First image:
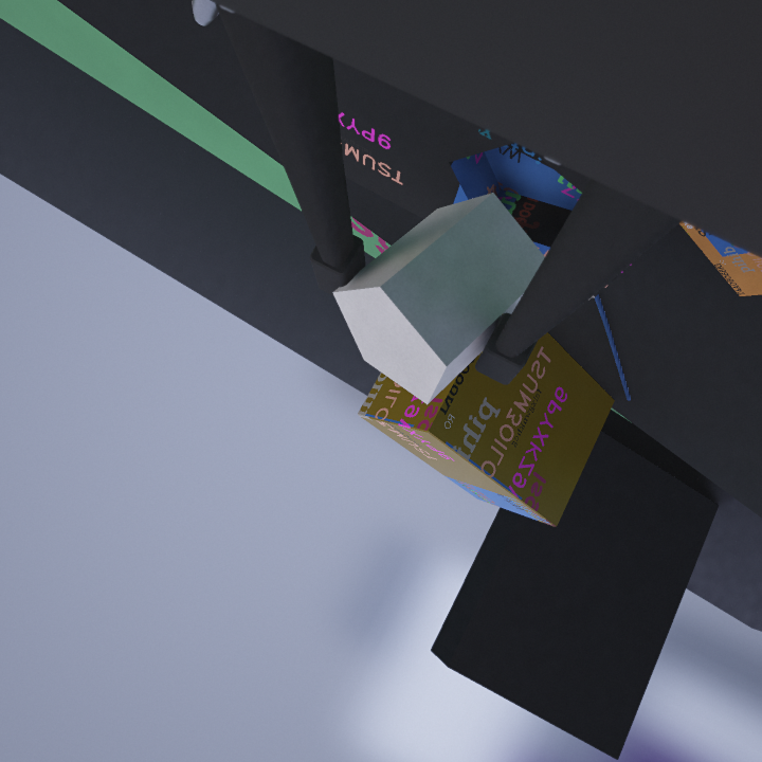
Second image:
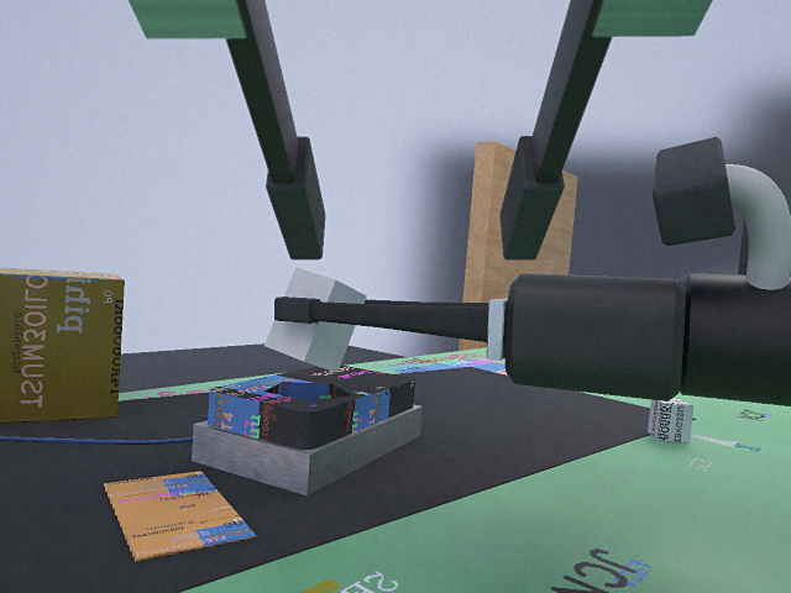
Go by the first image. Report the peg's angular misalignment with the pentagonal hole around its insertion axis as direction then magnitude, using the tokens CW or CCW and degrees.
CCW 4
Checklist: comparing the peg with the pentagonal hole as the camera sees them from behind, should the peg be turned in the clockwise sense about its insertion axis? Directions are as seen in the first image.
Yes
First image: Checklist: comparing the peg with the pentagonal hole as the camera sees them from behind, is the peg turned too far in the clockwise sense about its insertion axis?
No
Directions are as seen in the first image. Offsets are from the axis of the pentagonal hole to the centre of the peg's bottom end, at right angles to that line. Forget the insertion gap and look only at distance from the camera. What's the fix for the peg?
Move it toward the camera.
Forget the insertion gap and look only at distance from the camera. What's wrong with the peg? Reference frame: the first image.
Too far from the camera.
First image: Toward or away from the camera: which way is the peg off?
Away from the camera
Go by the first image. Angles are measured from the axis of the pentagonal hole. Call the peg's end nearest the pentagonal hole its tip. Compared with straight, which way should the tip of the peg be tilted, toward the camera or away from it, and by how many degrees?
Toward the camera, 10°
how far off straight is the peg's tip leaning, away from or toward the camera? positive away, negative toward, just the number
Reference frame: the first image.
+10°
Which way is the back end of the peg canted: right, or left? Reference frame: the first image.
It's canted left.
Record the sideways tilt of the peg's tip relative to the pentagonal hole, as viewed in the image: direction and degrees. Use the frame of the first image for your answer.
Right, 16°
